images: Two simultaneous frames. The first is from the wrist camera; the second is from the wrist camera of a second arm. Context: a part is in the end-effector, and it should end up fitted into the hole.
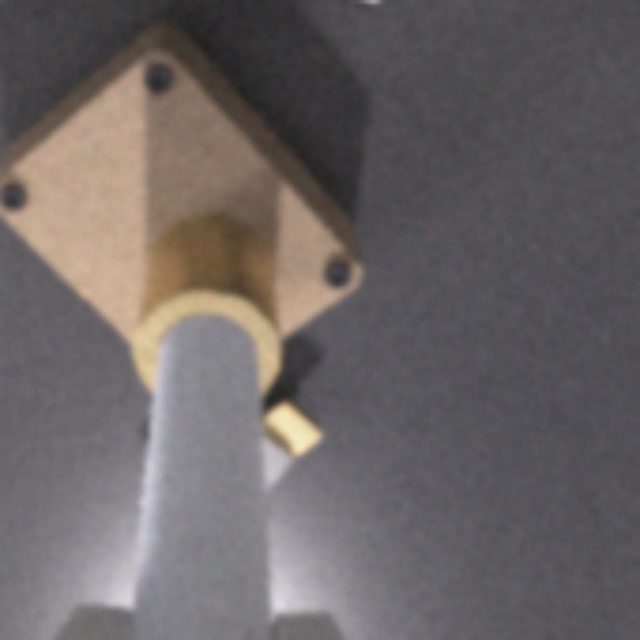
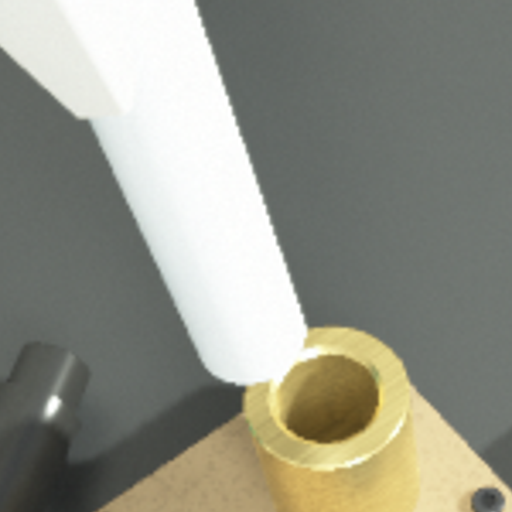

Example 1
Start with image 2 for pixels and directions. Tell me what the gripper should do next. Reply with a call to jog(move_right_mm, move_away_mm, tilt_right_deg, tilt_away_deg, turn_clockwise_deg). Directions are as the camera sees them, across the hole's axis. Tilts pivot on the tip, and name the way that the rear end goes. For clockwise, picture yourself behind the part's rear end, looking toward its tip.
jog(10.2, -3.6, 4, -2, 0)
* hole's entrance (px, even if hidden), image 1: (207, 355)
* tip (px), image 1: (208, 358)
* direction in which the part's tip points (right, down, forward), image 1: [0.00, -0.35, 0.94]
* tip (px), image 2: (251, 337)
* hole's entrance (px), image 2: (326, 395)
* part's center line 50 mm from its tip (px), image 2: (170, 138)
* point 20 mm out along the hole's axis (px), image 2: (313, 333)
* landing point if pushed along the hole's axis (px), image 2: (266, 391)
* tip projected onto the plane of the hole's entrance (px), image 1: (210, 310)

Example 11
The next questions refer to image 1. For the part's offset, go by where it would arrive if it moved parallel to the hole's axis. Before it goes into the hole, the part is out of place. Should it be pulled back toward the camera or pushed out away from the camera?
Pushed out

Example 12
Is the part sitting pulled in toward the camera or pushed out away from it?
Pulled in toward the camera, 10.8 mm.
